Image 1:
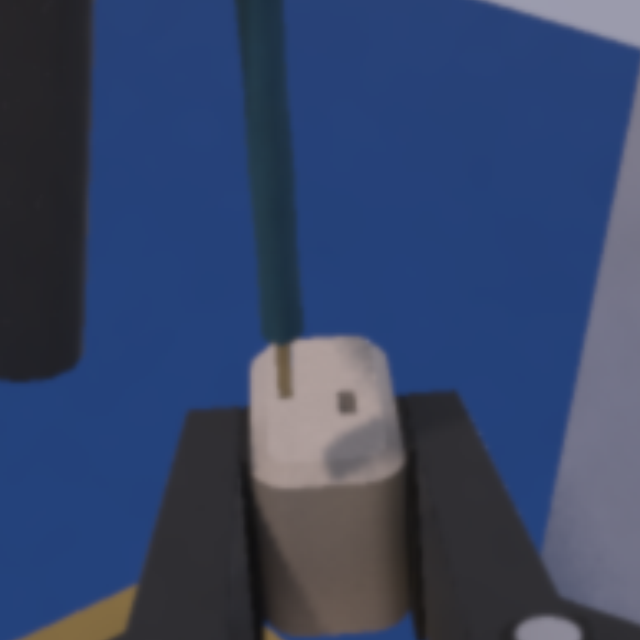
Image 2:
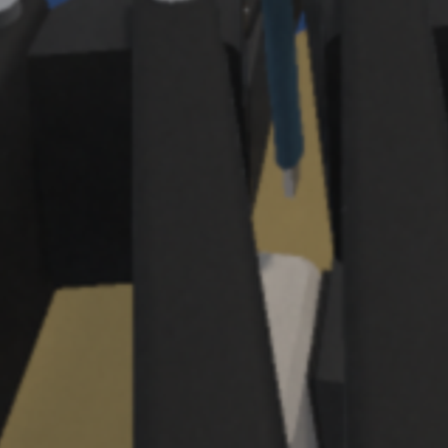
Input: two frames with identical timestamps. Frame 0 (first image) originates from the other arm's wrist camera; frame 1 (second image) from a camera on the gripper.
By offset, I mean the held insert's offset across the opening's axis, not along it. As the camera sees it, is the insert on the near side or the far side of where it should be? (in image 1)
the near side
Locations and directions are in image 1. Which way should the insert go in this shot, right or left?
It should go right.
